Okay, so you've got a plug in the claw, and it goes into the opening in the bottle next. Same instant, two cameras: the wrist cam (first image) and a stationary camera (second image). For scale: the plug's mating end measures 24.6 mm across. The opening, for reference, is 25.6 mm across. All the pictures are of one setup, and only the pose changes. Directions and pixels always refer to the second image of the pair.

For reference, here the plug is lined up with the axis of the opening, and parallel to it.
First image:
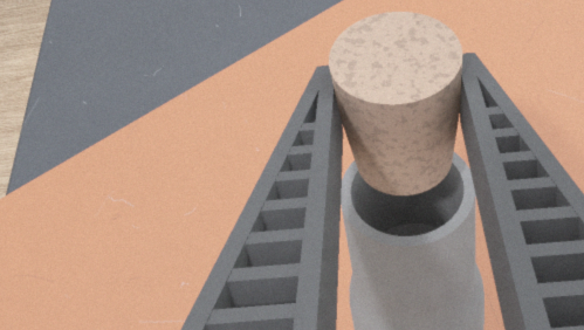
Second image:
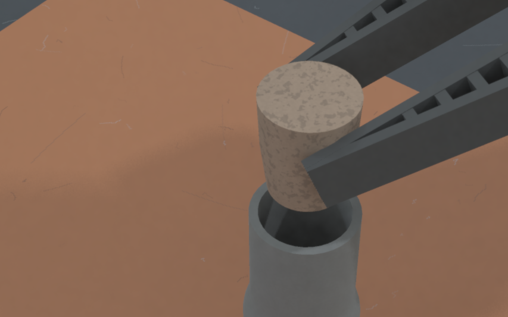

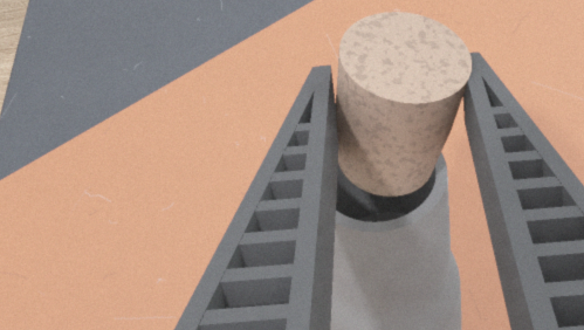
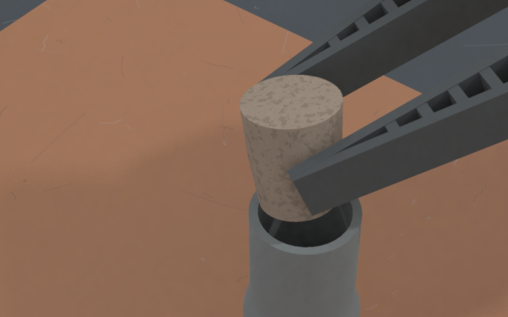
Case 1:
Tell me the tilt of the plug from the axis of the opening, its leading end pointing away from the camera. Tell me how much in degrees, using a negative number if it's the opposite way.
-10.5
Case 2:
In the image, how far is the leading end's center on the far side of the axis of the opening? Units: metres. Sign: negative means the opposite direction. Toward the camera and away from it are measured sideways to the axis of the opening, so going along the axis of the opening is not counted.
+0.001

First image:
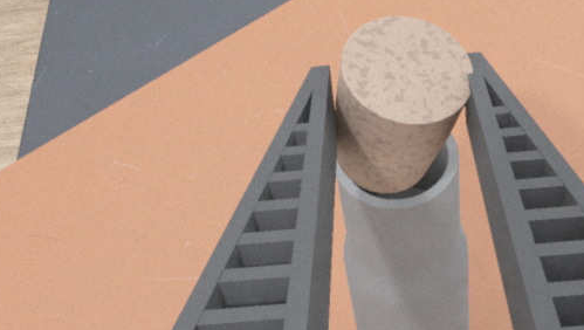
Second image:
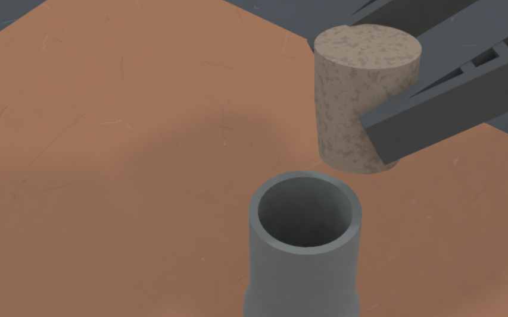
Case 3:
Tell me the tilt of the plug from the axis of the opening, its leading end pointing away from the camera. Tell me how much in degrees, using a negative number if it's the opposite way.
-14.6
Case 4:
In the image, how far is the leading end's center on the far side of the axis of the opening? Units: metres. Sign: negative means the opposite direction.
+0.004

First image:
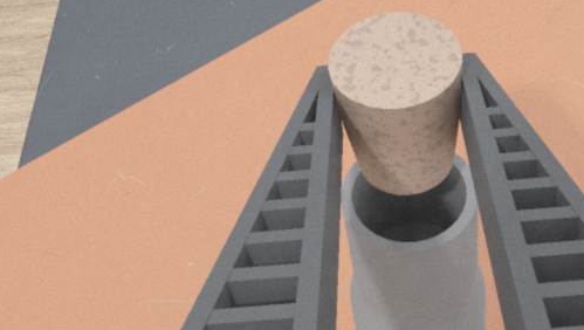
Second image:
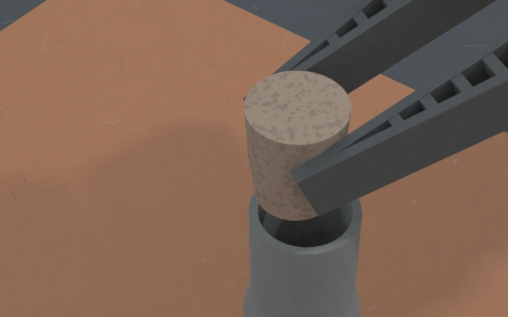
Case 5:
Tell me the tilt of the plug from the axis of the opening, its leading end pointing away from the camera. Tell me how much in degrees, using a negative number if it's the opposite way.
+1.2
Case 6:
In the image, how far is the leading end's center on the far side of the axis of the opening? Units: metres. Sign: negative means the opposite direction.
-0.001

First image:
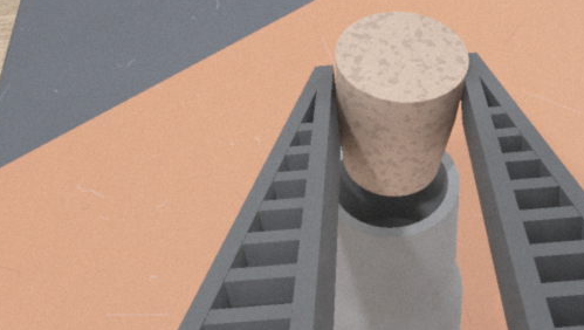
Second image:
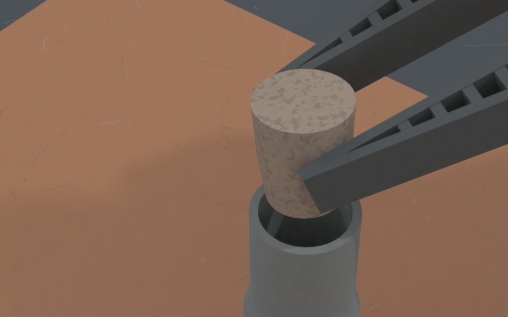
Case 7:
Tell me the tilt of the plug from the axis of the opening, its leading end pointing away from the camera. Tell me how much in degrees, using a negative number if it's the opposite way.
-4.4
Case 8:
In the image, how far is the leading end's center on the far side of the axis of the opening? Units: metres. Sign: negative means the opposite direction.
0.000

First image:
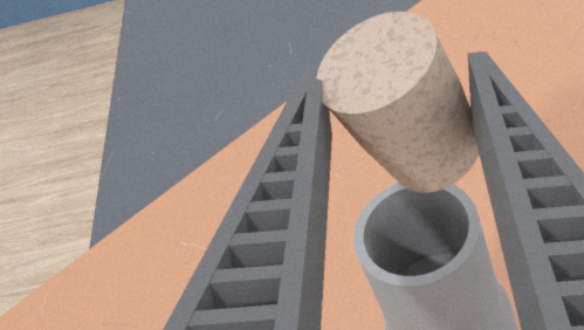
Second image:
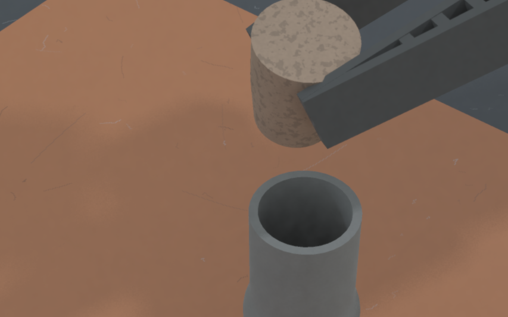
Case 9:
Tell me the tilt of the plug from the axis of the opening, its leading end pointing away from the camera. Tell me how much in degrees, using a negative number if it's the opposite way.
+11.0
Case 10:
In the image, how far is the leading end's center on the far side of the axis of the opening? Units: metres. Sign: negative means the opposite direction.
+0.009
